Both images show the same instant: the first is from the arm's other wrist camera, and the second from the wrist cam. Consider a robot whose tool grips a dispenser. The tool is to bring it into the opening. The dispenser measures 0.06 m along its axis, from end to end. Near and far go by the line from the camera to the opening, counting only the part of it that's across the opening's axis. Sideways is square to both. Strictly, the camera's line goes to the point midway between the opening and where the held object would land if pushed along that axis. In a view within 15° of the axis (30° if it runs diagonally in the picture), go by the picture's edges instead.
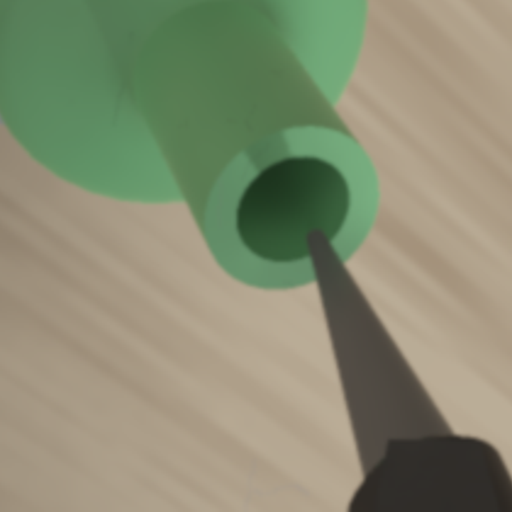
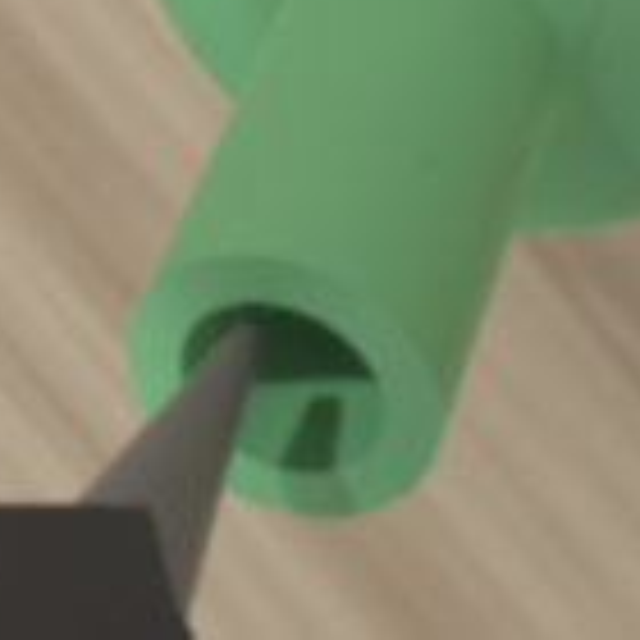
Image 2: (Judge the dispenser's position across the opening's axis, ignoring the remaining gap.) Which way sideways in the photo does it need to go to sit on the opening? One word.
right
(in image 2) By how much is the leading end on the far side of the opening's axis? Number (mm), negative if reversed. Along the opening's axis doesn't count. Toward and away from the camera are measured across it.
-2.0
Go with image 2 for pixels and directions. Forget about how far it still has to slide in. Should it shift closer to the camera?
No
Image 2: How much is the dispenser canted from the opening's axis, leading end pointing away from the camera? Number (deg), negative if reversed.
12
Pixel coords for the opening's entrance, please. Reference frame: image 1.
(293, 209)
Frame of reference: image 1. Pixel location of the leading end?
(314, 235)
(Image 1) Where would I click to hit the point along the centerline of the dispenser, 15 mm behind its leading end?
(377, 381)
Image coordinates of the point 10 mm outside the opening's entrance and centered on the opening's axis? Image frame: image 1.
(335, 277)
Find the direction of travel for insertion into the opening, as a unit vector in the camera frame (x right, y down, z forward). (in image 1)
[-0.35, -0.30, 0.88]
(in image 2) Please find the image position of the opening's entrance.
(281, 388)
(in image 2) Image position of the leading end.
(245, 339)
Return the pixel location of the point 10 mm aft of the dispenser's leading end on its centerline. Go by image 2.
(180, 459)
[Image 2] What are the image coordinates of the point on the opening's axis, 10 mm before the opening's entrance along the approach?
(212, 554)
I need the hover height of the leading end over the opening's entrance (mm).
0.3 mm
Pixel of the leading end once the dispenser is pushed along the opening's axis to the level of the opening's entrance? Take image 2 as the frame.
(247, 334)
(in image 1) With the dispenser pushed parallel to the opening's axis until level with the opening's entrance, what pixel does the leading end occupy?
(313, 233)
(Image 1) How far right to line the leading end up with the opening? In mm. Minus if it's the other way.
-0.3
